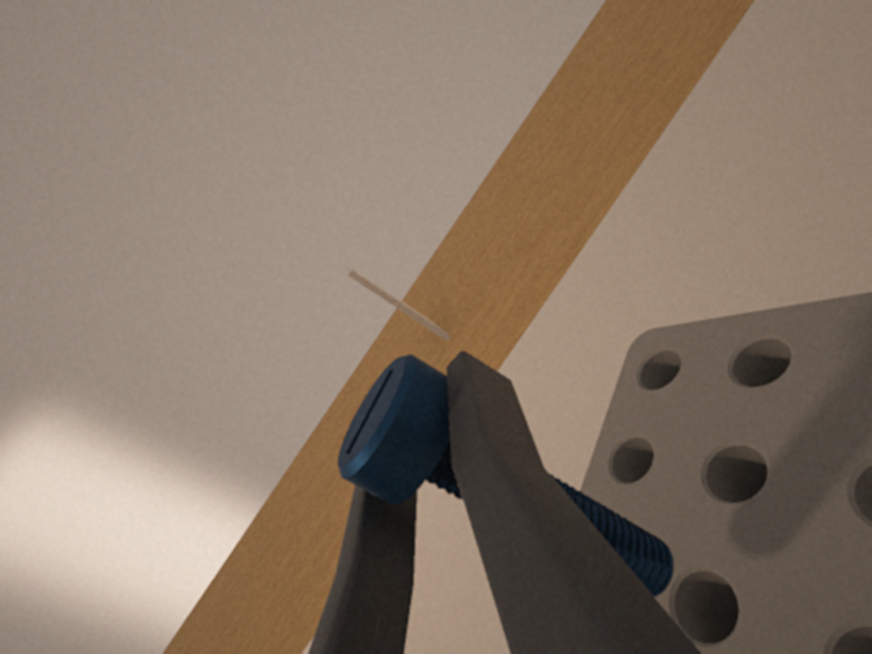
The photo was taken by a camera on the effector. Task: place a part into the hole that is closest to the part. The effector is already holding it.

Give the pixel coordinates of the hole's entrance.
(702, 604)
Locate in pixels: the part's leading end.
(649, 567)
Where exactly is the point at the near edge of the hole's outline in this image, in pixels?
(734, 622)
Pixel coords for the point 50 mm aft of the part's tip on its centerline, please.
(439, 448)
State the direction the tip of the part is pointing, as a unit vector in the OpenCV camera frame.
[0.82, 0.52, 0.23]
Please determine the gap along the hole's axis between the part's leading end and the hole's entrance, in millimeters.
15 mm
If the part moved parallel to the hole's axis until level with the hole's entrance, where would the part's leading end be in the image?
(697, 595)
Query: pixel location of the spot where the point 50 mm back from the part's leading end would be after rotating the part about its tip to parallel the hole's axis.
(448, 451)
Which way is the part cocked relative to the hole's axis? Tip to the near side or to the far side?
near side
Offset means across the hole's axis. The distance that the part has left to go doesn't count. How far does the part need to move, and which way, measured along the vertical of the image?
1 mm toward the bottom
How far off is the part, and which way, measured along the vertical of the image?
1 mm toward the top
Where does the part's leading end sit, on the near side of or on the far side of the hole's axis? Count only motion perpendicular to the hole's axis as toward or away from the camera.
far side
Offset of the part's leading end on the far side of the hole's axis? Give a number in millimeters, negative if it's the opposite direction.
+2
